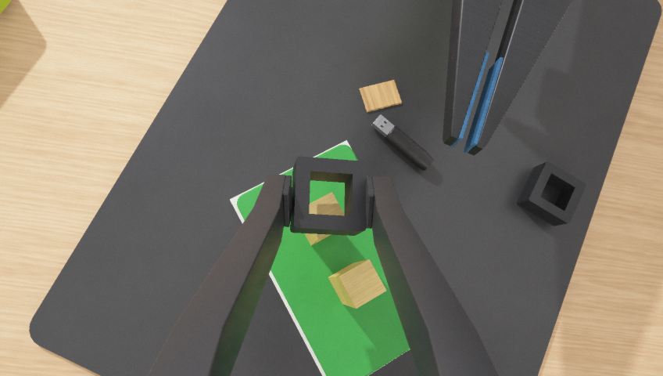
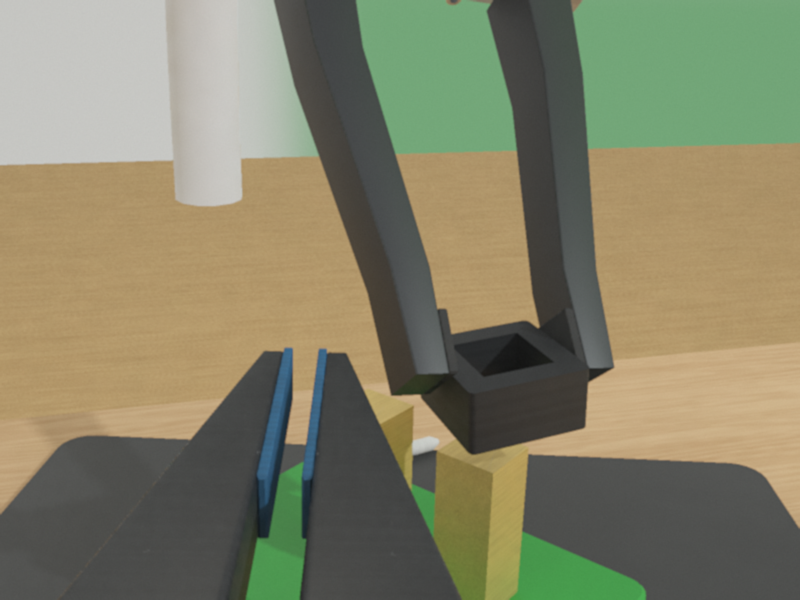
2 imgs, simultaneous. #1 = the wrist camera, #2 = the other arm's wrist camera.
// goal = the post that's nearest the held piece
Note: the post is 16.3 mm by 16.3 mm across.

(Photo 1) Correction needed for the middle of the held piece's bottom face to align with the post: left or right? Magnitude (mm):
Right, 1.5 mm
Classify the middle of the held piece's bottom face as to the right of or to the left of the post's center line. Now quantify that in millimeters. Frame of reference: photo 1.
Left, 1.5 mm
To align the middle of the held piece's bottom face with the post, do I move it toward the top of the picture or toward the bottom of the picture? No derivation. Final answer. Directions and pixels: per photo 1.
Down
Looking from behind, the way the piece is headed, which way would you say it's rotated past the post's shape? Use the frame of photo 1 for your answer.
Clockwise.
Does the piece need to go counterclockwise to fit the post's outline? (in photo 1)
Yes
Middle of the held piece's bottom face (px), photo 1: (324, 200)
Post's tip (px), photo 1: (325, 215)
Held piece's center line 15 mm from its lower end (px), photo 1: (331, 193)
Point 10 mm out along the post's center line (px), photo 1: (327, 211)
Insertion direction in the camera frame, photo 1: [-0.12, 0.19, 0.97]
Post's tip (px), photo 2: (483, 449)
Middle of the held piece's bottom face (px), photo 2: (500, 412)
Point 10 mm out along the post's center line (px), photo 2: (485, 412)
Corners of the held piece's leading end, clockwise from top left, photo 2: (418, 396), (525, 374), (588, 428), (470, 457)
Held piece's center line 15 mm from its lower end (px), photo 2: (501, 355)
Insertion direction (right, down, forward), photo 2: [-0.02, 0.94, 0.33]
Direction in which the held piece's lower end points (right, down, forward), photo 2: [0.03, 0.92, 0.38]
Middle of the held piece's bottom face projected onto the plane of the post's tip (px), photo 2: (497, 456)
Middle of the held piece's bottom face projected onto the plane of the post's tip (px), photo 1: (322, 205)
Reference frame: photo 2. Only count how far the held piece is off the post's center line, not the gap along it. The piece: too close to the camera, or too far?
Too close
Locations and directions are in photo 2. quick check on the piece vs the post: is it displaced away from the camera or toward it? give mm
toward the camera, 3.2 mm
